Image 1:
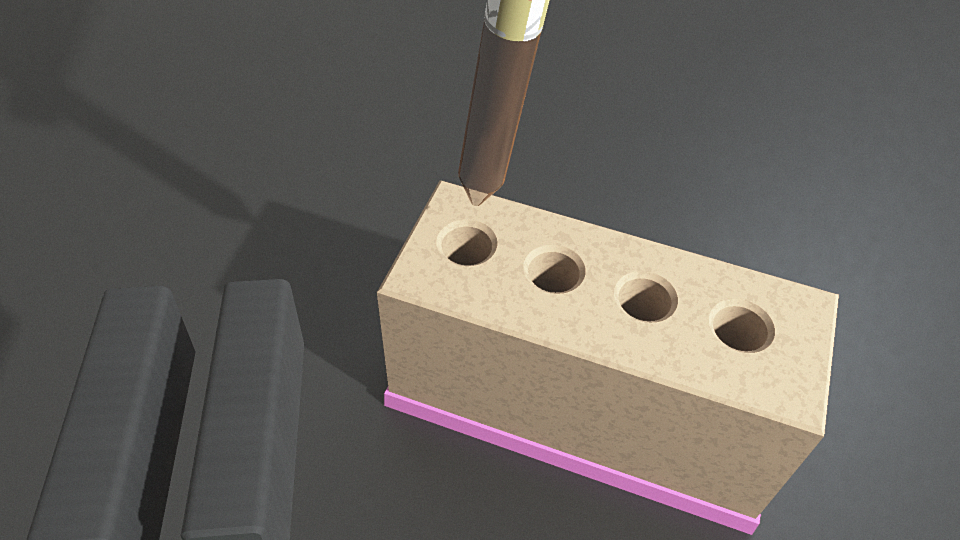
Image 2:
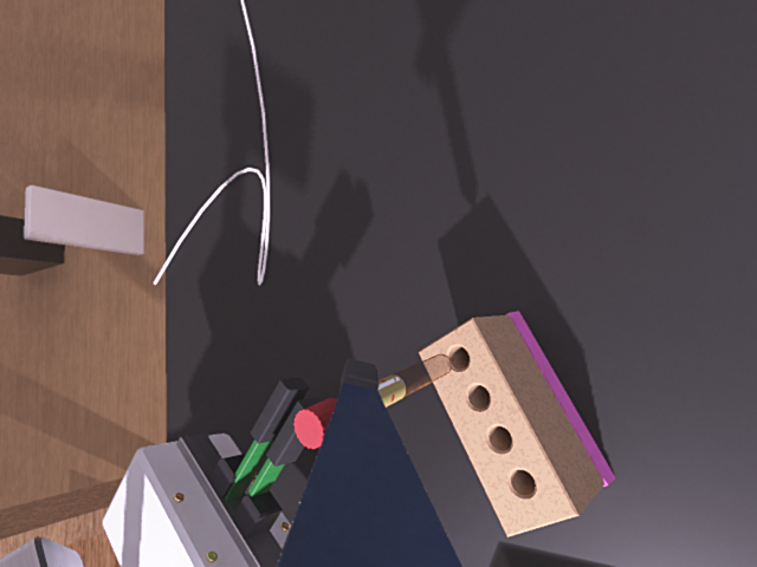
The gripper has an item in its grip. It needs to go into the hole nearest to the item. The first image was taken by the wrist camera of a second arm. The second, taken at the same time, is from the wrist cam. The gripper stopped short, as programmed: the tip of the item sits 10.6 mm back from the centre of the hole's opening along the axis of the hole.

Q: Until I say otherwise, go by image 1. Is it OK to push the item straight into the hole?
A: Not yet. Swing the item's back end 6 deg left and 3 deg away from the camera, pivoting on its leading end. Move the item 1.6 mm left and 1.8 mm towards the camera. Then push it straight in.
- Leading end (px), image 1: (476, 201)
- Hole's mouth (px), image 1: (466, 242)
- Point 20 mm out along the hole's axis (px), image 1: (468, 174)
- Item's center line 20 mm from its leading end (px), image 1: (490, 131)
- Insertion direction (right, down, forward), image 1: [-0.03, 0.62, 0.79]
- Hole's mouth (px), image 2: (457, 358)
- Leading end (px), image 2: (451, 360)
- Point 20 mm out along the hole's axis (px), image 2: (434, 362)
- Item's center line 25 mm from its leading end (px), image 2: (422, 374)
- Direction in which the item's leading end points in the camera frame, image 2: [0.59, -0.10, 0.80]
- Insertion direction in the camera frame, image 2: [0.63, 0.01, 0.78]
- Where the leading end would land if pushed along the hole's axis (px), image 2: (462, 357)
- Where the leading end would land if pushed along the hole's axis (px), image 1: (474, 236)
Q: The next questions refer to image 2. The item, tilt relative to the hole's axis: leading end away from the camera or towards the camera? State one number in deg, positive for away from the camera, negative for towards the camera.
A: 1
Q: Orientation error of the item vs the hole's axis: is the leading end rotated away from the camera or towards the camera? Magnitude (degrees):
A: 1 deg away
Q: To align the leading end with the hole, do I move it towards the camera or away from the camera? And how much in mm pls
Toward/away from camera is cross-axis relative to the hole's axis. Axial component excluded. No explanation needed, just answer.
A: 2.4 mm away
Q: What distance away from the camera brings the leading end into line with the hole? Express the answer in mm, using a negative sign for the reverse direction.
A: 2.4
